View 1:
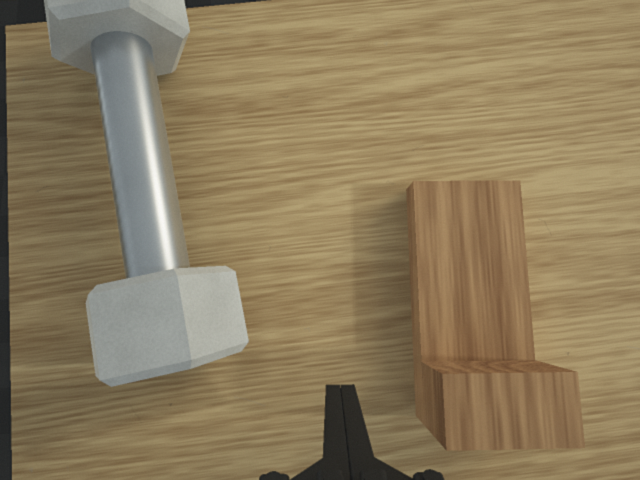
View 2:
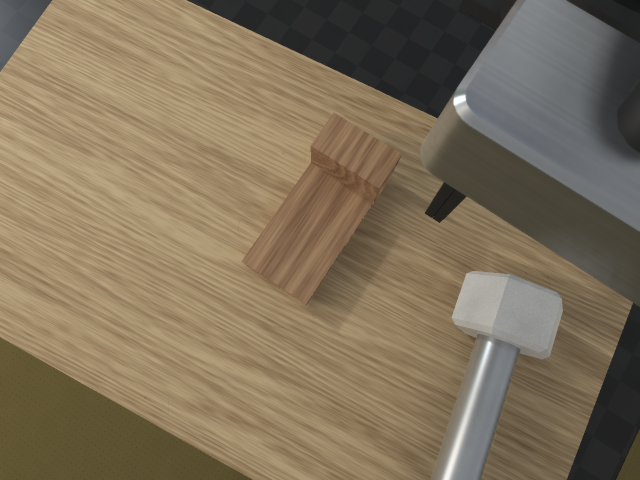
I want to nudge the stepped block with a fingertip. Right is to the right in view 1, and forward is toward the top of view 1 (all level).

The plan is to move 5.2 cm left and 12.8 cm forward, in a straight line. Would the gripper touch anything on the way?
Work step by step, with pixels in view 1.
Path of the gripper's tip: (339, 404) to (211, 81)
Height above the table: 3.0 cm to 3.0 cm
Nothing is in the way.
Answer: No
